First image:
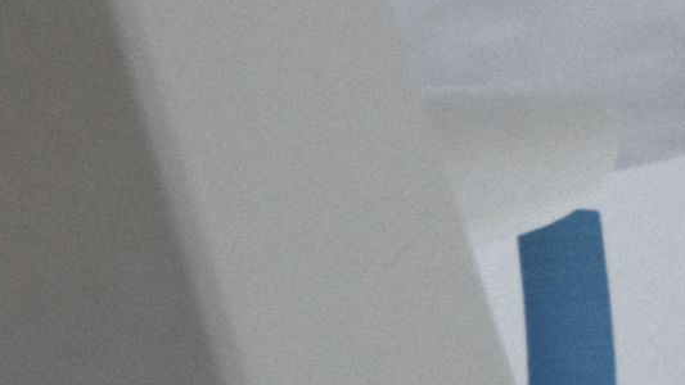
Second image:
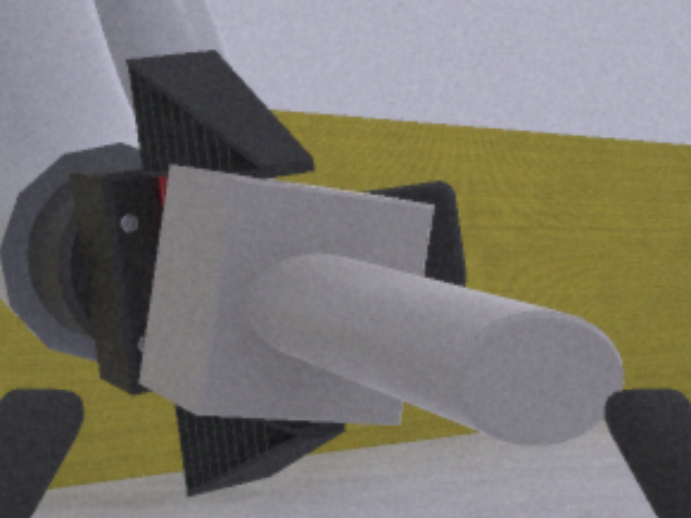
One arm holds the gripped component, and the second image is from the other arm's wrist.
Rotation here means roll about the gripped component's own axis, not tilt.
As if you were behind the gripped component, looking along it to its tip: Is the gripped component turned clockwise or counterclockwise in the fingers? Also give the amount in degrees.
16° counterclockwise
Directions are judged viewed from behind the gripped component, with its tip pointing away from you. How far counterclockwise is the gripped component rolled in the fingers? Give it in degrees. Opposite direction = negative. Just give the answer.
+16
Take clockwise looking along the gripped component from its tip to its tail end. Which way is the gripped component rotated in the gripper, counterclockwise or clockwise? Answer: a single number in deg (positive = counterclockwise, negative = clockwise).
-16
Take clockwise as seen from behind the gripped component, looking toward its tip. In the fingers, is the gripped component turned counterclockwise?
yes
